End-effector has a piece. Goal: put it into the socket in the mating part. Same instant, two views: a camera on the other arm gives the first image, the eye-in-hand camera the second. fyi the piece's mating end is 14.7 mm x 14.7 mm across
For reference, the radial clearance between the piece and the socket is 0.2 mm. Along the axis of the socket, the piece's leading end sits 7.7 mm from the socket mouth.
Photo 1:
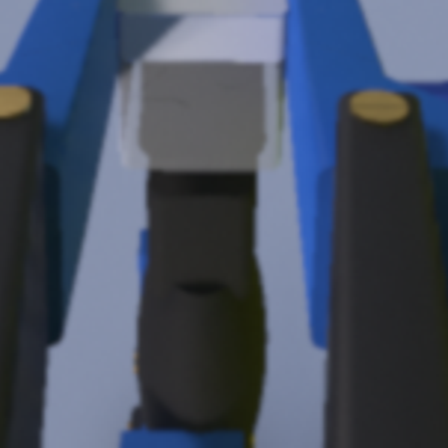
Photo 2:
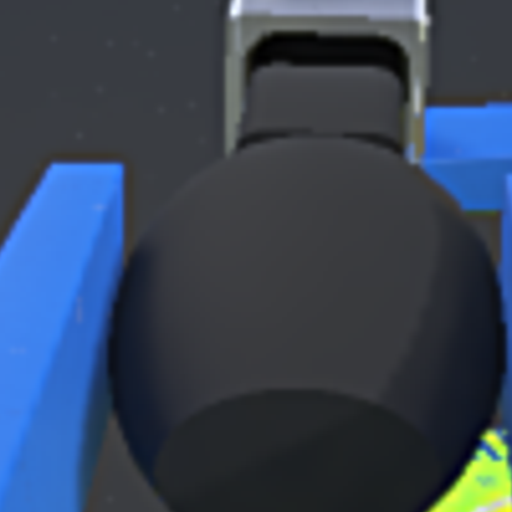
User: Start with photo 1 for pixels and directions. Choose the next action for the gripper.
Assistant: It's lined up and straight, so push it straight in.
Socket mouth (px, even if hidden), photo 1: (203, 111)
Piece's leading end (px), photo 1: (202, 154)
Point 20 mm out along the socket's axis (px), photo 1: (202, 220)
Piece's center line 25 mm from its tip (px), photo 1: (202, 281)
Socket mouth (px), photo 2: (325, 111)
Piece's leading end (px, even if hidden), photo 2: (323, 137)
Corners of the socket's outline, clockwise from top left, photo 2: (250, 36), (404, 40), (399, 184), (248, 180)
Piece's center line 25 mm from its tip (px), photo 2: (316, 240)
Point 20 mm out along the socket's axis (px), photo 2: (320, 184)
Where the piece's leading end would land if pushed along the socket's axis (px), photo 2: (325, 111)
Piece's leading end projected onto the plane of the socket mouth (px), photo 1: (203, 111)
